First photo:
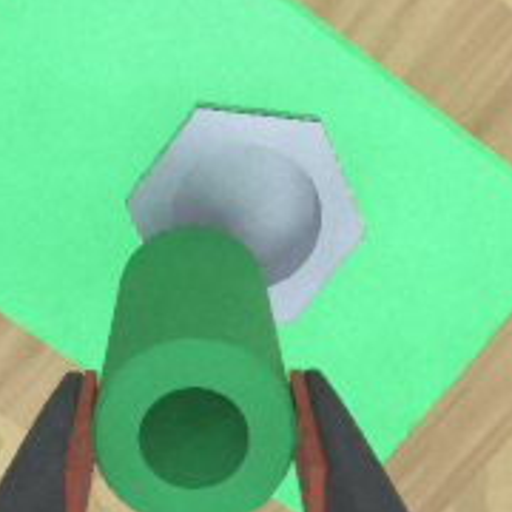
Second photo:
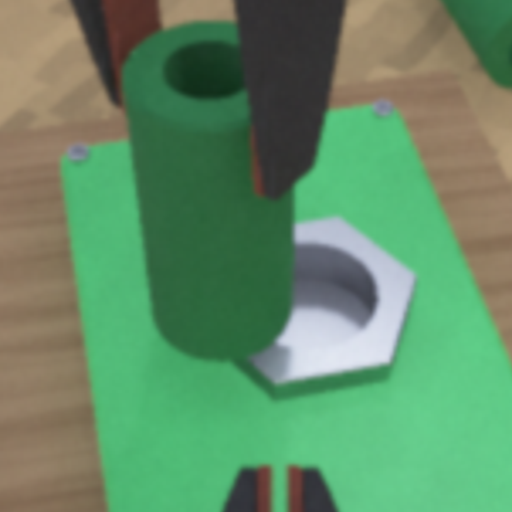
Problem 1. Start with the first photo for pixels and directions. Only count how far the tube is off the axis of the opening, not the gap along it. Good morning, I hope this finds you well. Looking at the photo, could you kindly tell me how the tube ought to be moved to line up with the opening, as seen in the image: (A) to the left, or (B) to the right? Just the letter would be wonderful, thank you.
B
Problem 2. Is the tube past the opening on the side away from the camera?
Yes
